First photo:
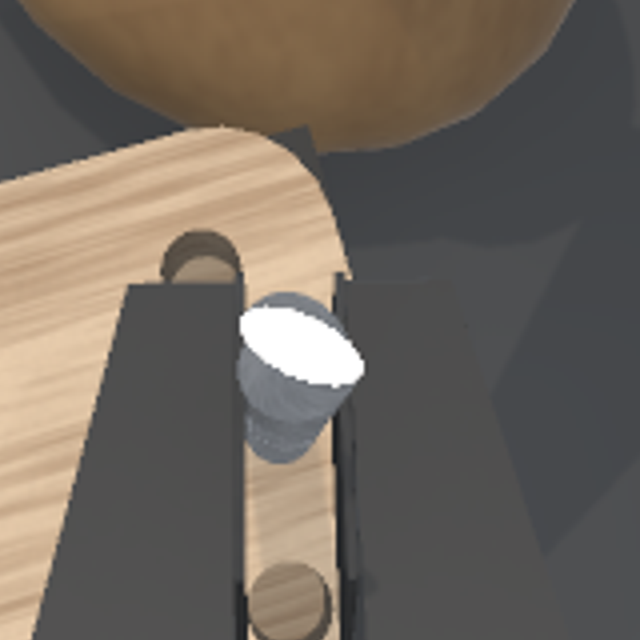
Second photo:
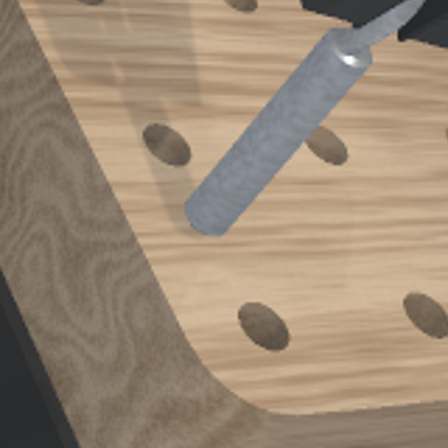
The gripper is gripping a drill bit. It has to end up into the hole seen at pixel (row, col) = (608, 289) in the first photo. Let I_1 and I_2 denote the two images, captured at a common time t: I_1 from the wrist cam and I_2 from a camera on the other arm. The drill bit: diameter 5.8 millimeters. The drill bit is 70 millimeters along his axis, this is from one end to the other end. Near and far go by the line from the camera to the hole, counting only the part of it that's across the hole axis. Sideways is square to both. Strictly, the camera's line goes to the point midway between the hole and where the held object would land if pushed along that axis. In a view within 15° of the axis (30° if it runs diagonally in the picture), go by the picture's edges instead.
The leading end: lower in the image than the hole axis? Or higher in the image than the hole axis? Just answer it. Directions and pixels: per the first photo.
Higher

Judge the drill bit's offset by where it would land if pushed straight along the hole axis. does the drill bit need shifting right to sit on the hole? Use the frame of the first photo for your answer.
yes

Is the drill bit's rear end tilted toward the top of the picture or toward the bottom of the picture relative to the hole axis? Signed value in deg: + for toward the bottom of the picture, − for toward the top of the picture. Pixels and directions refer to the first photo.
0
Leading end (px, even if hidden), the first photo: (280, 425)
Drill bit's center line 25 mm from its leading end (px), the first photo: (285, 406)
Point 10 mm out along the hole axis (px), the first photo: (292, 614)
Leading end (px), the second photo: (203, 219)
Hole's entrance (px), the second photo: (167, 144)
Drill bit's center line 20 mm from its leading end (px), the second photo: (295, 111)
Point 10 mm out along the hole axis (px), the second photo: (208, 92)
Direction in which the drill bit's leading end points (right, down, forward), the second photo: [-0.41, 0.67, 0.62]
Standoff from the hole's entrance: 2.2 mm
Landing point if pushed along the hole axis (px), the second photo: (193, 230)
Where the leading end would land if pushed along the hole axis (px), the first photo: (279, 426)

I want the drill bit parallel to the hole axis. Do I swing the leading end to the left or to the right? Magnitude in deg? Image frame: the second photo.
0°
